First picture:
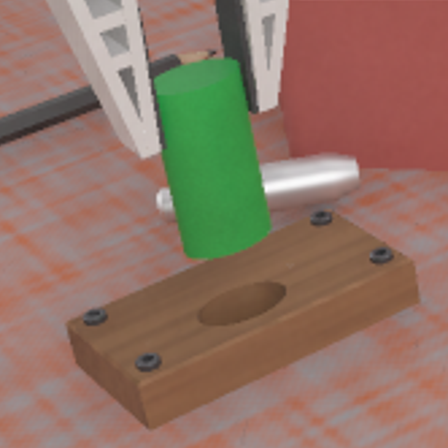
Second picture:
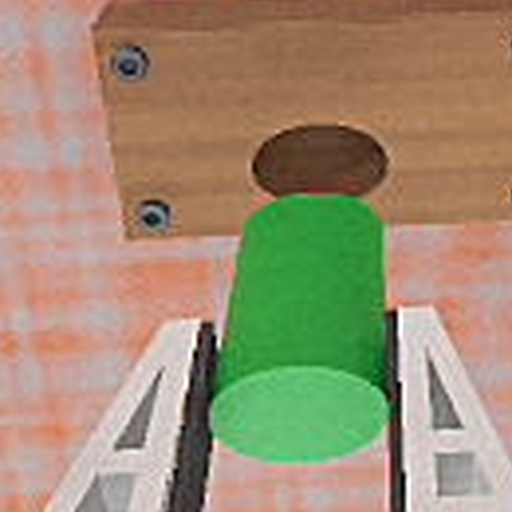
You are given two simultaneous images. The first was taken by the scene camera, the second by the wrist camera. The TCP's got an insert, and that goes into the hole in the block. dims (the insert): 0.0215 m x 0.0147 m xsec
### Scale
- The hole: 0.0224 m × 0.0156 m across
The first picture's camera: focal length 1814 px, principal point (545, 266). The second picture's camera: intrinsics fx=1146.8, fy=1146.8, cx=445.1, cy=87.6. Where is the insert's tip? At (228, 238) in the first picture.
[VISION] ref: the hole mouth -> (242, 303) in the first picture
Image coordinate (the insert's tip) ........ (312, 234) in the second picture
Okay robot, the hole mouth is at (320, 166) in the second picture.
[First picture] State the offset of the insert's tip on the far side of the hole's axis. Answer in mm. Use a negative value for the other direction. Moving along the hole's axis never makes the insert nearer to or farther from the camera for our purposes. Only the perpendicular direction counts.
-2
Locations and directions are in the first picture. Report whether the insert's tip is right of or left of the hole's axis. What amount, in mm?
0 mm
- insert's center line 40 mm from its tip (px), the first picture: (192, 77)
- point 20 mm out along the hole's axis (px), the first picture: (225, 228)
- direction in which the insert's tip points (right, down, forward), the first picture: [0.10, 0.86, 0.50]
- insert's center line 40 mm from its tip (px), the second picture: (298, 414)
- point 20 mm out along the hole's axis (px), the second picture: (315, 230)
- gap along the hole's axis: 18 mm
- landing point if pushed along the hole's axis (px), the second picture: (316, 175)
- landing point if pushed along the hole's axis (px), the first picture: (243, 307)
